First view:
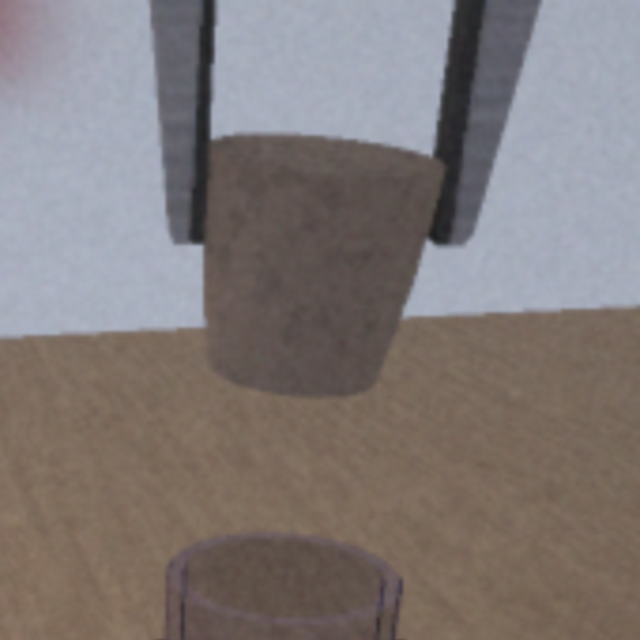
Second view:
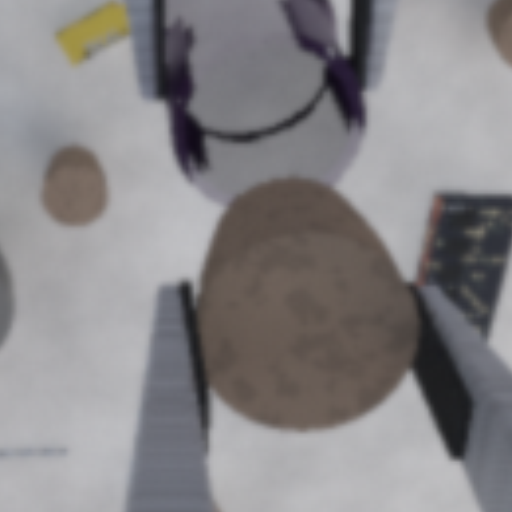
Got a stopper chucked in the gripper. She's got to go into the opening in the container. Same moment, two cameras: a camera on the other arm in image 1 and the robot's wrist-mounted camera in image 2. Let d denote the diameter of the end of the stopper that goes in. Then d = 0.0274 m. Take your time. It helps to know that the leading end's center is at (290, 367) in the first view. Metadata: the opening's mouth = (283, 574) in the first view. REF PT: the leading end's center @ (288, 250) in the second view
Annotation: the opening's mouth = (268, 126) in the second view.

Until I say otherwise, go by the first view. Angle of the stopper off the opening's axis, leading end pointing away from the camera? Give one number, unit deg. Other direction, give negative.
4
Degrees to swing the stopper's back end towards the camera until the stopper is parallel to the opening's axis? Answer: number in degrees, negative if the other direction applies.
-4
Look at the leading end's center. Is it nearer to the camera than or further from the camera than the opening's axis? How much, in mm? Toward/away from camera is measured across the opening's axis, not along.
further, 8.2 mm
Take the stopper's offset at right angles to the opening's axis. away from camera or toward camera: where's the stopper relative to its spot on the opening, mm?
away from camera, 8.2 mm
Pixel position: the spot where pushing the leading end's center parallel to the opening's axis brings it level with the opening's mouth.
(275, 551)
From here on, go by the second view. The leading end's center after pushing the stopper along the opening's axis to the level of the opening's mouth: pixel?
(265, 172)
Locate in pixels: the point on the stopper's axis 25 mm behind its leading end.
(304, 328)
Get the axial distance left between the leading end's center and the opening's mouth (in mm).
26.9 mm
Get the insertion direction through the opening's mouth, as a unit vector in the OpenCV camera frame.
[-0.02, -0.50, 0.87]
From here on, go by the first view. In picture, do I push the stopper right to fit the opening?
Yes
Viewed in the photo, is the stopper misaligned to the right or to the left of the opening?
Left
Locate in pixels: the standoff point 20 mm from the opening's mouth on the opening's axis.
(295, 435)
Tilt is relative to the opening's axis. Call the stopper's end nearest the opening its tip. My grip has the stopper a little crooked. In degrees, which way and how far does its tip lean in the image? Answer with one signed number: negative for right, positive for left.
5°
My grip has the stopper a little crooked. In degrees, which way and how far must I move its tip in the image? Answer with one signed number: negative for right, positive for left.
-5°
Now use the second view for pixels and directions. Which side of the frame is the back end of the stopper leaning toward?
Left
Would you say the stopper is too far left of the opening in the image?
Yes
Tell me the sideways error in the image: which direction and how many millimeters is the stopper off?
Left, 2.6 mm
